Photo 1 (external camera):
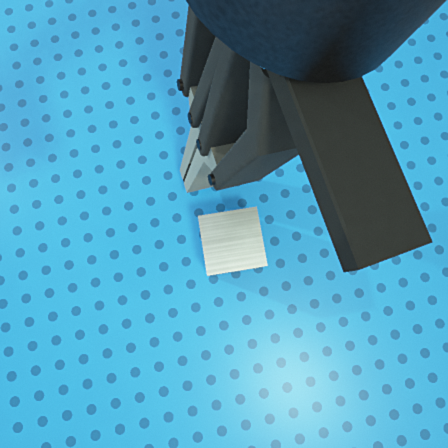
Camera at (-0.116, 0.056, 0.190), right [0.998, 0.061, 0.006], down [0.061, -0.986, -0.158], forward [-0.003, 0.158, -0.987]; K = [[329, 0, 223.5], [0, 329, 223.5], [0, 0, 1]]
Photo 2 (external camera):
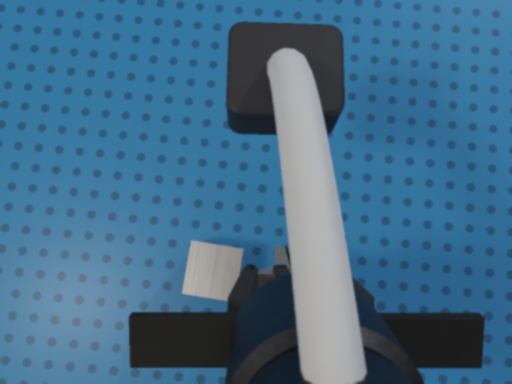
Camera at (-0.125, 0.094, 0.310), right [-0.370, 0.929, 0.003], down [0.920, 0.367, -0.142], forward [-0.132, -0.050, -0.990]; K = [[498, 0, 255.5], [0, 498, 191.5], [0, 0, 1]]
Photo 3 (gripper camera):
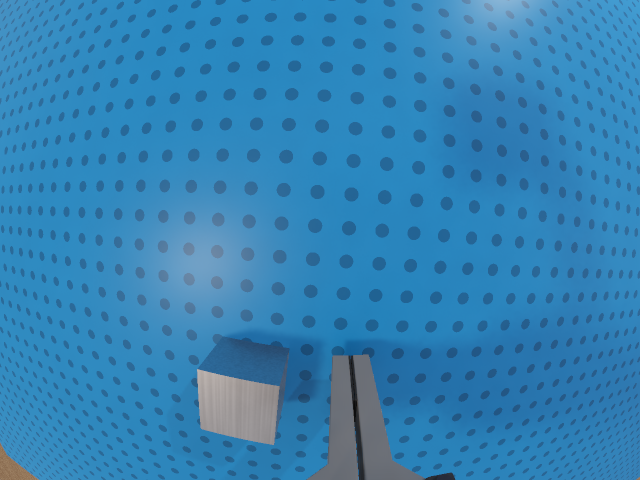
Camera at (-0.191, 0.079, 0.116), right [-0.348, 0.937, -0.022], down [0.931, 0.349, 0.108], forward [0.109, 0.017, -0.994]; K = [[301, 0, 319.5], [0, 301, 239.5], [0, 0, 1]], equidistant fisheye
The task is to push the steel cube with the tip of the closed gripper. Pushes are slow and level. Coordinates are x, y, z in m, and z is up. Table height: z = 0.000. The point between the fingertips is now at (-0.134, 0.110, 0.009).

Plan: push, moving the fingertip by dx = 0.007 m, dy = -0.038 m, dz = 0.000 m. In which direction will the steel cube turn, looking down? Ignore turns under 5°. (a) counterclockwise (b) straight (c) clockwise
a
